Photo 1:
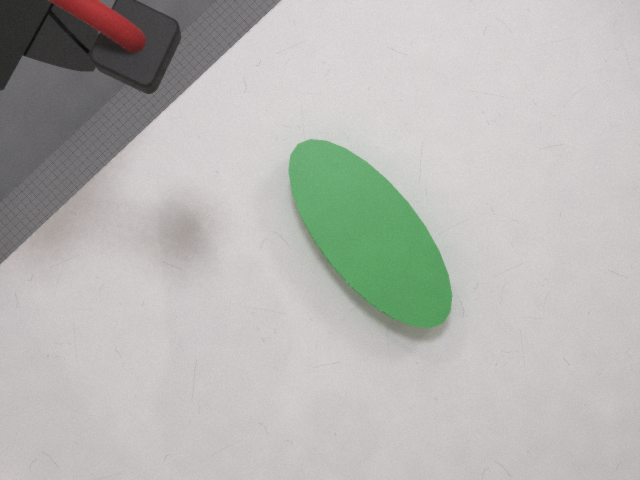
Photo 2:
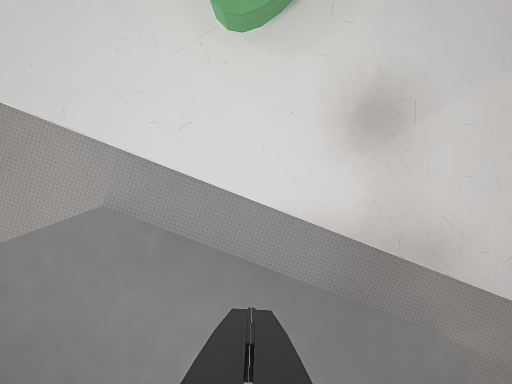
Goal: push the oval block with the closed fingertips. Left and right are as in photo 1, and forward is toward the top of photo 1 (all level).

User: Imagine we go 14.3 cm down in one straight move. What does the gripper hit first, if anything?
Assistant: The table
